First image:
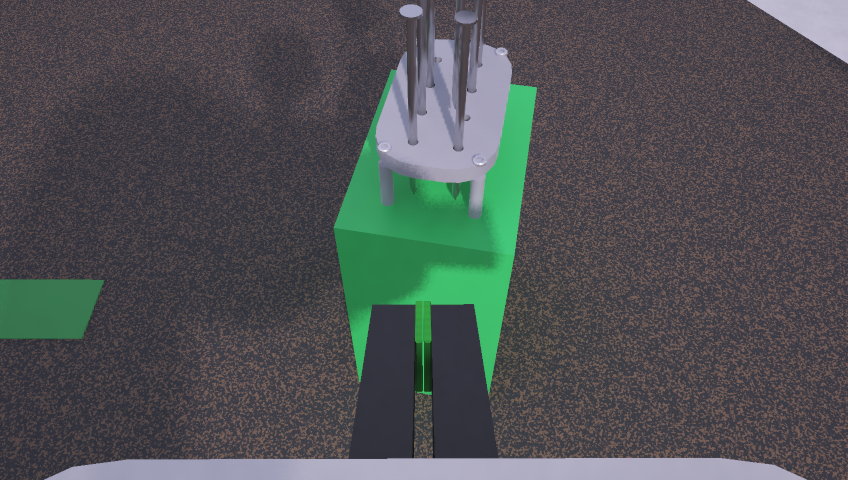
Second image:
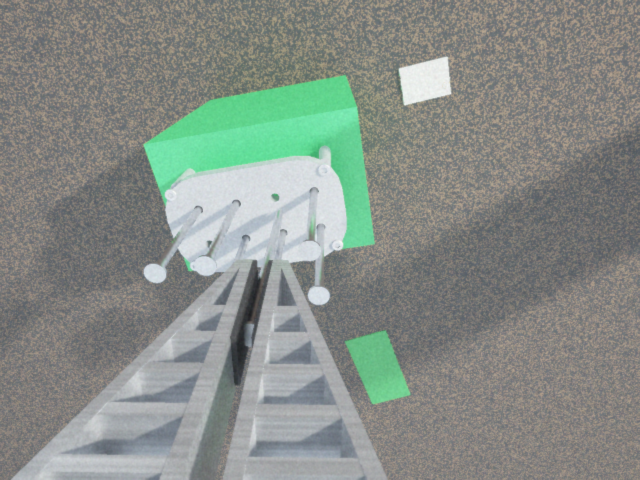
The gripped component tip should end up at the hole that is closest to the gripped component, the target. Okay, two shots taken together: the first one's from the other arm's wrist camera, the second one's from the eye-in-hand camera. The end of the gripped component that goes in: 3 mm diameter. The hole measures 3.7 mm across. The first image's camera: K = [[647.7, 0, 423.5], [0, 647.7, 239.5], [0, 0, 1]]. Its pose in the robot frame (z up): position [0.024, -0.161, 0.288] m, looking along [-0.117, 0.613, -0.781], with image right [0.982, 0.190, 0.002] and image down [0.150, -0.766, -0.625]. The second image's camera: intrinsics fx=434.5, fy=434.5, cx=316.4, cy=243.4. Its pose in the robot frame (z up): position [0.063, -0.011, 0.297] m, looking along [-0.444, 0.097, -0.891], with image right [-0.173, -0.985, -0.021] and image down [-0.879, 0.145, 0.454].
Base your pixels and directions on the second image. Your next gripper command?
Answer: Shift the gripped component 3.5 mm left and 2.1 mm to the near side. Then push it straight in.
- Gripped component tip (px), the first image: [455, 109]
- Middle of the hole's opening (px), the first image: [465, 117]
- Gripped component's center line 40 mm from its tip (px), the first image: [460, 7]
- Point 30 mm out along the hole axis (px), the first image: [470, 46]
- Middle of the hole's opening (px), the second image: [274, 197]
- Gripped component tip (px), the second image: [280, 209]
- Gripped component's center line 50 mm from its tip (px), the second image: [264, 274]
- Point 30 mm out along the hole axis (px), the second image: [265, 229]
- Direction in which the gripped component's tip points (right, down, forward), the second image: [0.02, -0.45, 0.89]
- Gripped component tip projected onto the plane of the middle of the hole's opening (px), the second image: [282, 204]
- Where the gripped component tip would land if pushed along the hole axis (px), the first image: [454, 120]
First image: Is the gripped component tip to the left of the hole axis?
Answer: Yes
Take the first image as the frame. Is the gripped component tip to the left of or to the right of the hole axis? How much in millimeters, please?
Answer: Left, 3.7 mm
